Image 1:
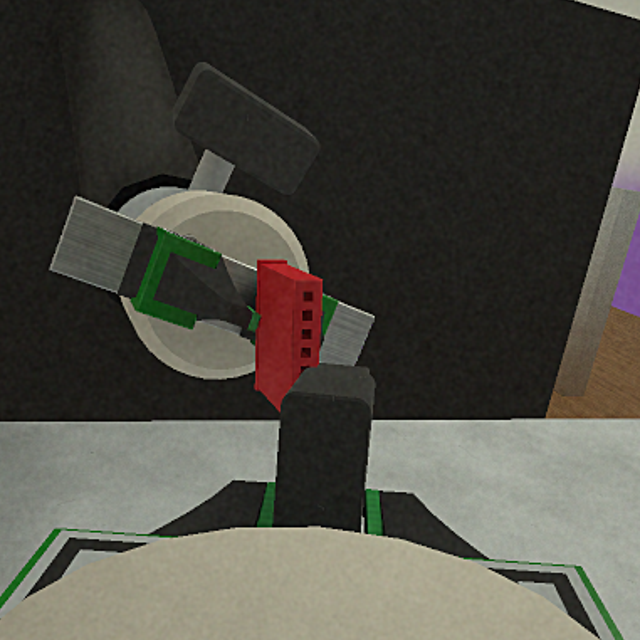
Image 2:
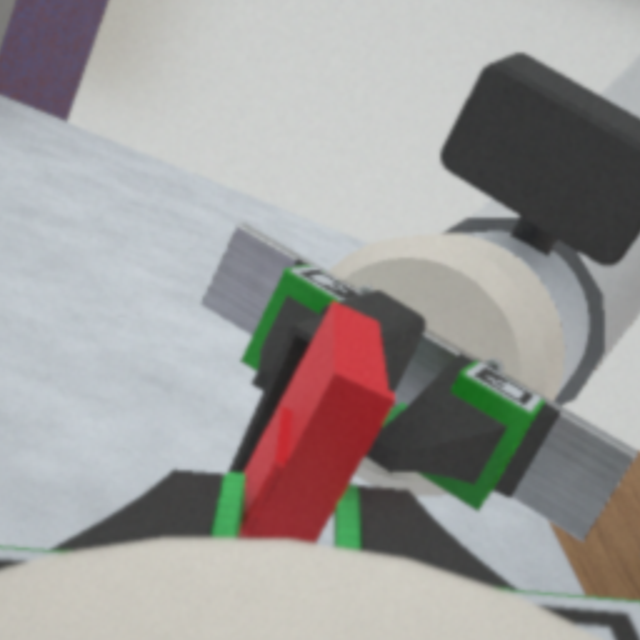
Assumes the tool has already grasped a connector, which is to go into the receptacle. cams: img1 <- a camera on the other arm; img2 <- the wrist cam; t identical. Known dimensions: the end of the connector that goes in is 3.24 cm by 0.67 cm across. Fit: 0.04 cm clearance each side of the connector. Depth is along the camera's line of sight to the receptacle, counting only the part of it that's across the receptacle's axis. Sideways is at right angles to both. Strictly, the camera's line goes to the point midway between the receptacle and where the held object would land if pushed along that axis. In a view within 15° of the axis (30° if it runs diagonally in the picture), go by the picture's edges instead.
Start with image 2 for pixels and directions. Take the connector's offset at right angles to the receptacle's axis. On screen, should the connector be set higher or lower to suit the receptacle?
lower

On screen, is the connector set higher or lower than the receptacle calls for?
higher

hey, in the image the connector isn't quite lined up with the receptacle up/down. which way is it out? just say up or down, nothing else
up

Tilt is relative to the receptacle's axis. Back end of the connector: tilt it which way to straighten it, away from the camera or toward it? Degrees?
Away from the camera, 20°

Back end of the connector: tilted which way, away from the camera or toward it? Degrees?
Toward the camera, 20°

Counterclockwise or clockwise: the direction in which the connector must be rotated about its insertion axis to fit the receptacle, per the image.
counterclockwise

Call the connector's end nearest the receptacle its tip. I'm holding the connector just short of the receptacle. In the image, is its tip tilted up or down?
Up

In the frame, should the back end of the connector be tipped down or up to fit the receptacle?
up

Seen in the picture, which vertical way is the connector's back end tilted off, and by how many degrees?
Down, 21°

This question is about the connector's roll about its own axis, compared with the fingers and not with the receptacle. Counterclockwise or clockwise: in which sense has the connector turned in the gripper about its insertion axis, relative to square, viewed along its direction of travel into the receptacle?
Clockwise

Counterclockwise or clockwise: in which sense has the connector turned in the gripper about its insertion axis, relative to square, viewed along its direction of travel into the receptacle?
Clockwise

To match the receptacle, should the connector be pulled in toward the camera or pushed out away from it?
Pushed out

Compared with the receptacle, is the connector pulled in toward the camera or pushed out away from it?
Pulled in

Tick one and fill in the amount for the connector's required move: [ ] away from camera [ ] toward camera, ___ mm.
Away from camera, 18.9 mm
